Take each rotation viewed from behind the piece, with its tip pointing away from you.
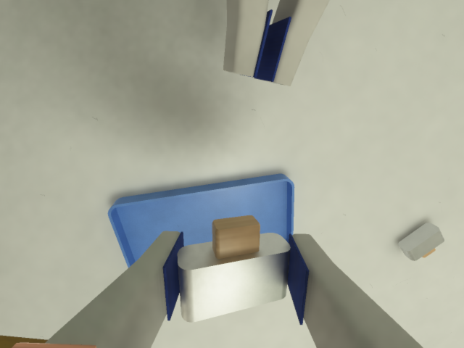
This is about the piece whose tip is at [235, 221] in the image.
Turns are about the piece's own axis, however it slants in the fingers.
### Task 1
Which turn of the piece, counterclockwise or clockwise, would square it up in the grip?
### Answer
Counterclockwise

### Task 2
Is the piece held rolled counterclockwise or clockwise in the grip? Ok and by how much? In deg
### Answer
18° clockwise
